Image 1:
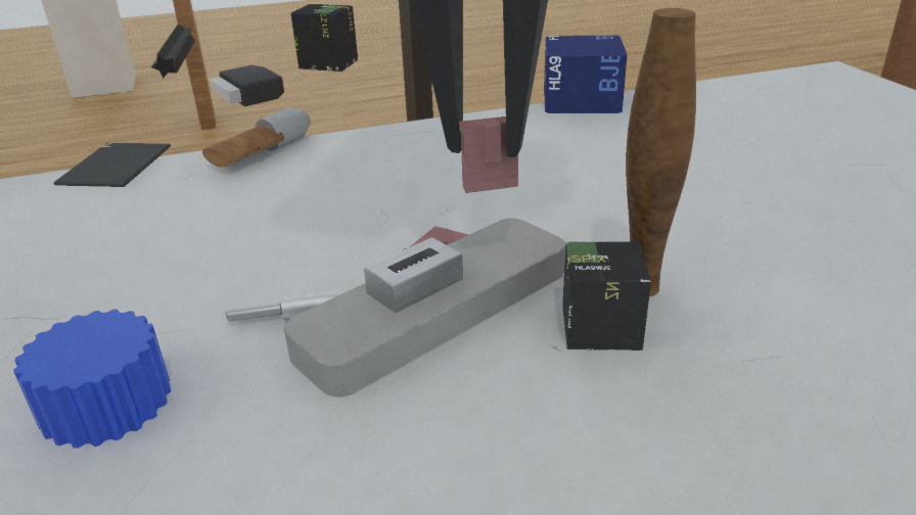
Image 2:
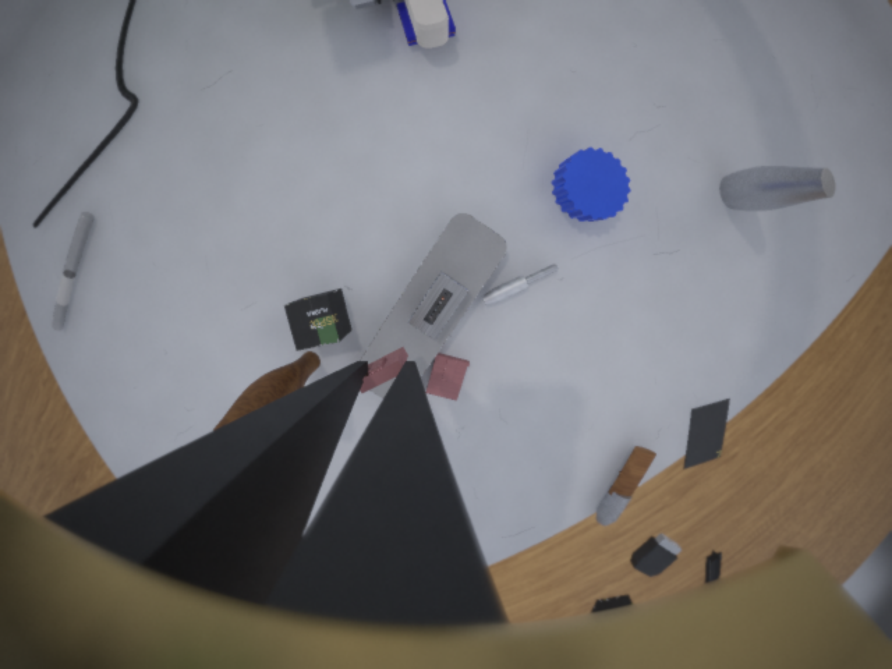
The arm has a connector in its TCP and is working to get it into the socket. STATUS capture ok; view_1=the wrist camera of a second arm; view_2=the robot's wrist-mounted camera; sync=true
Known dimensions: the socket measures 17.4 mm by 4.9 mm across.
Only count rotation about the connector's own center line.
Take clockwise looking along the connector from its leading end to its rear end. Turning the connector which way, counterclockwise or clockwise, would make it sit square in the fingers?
counterclockwise
